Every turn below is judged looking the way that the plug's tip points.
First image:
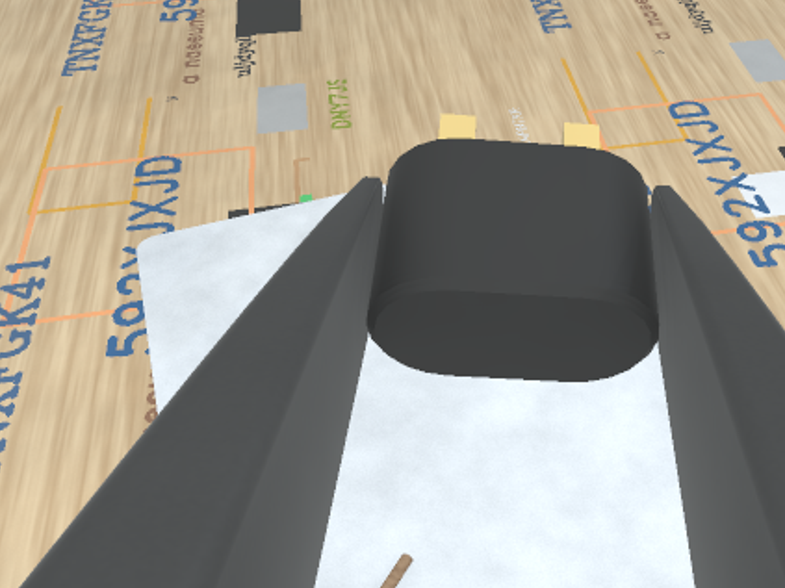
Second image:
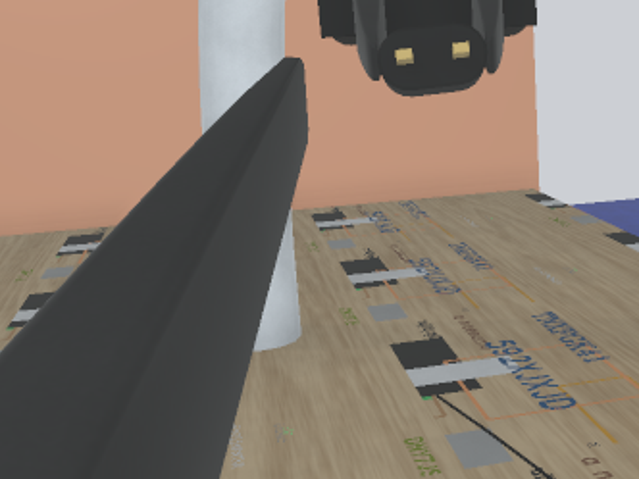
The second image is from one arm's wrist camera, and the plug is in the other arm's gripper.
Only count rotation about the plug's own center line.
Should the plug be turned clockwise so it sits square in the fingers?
No
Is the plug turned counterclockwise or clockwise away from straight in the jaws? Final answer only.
Clockwise
